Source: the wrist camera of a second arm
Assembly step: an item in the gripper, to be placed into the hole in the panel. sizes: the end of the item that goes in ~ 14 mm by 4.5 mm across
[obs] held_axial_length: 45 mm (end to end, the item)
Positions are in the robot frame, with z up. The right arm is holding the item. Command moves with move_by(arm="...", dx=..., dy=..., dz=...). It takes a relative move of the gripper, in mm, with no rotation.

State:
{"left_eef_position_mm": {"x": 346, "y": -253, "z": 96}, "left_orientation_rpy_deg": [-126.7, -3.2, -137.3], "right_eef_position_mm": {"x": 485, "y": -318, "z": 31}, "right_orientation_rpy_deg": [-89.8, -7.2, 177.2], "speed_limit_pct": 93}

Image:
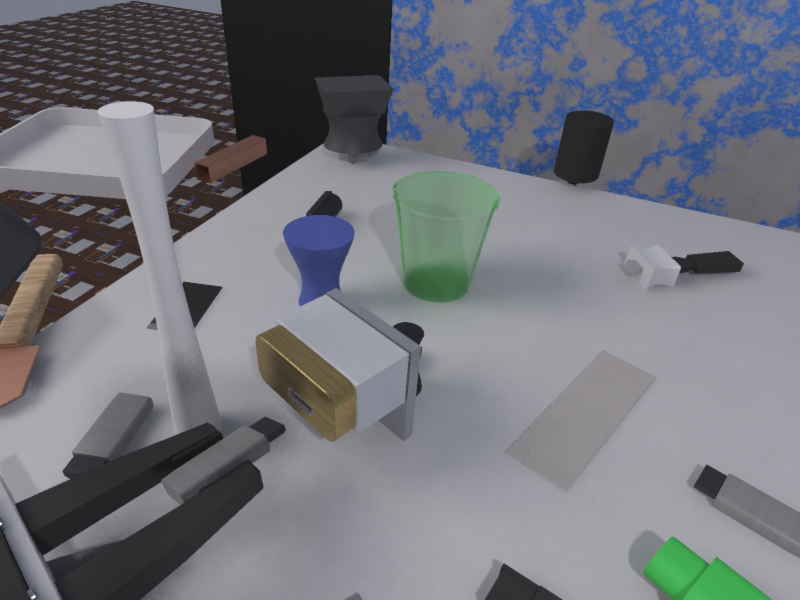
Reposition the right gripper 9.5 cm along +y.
move_by(arm="right", dx=0, dy=95, dz=0)
